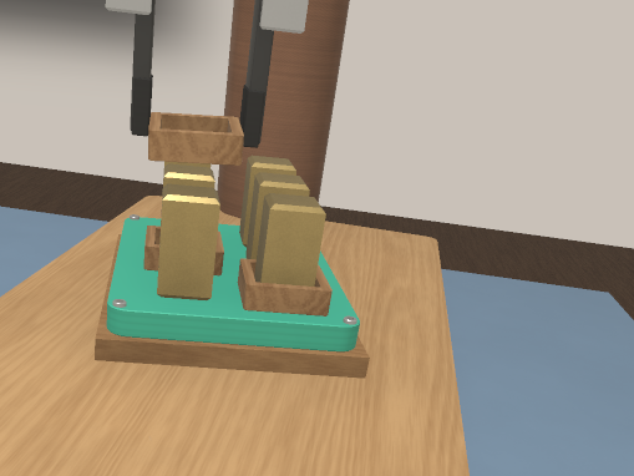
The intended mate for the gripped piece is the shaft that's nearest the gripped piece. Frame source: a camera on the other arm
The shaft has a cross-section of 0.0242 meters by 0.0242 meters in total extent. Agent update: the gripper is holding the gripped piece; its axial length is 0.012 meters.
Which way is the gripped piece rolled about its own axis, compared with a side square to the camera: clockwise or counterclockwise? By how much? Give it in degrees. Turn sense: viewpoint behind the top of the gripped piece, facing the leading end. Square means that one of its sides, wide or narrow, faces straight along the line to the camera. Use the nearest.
counterclockwise, 2°
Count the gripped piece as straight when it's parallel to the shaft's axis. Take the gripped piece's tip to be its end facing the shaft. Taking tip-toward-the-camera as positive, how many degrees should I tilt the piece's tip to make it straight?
3 degrees
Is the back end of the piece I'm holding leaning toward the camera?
Yes.
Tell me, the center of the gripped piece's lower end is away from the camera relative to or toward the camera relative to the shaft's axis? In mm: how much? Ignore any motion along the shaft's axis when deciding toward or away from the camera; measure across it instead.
Unclear from this view: probably between 3.0 mm away and 14.0 mm away. A closer look or another angle would help.
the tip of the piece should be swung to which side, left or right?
left
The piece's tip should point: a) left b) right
a
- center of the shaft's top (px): [191, 190]
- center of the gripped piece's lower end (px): [194, 152]
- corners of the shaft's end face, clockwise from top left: [168, 183], [213, 187], [215, 198], [167, 194]
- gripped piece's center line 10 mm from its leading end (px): [195, 127]
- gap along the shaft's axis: 14.8 mm
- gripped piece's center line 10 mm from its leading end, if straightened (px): [196, 127]
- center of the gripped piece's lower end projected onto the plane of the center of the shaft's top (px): [191, 187]
